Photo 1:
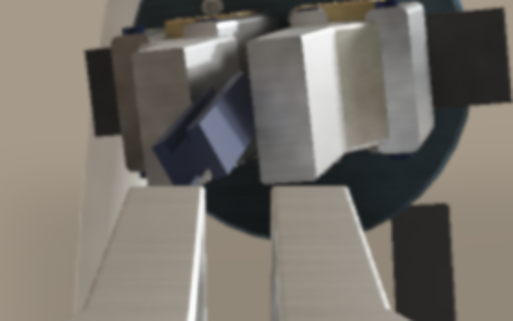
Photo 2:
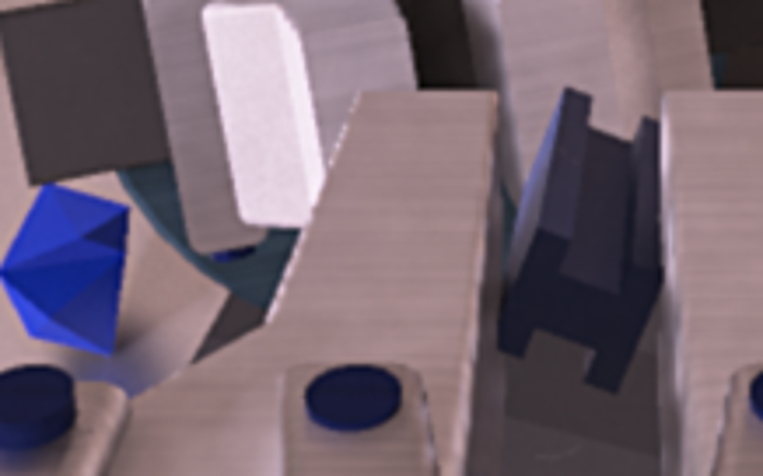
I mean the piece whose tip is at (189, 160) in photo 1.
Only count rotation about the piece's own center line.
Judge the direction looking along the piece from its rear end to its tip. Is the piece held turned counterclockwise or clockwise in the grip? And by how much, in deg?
clockwise, 21°
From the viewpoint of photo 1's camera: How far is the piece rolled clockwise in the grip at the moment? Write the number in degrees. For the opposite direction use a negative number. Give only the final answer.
-21
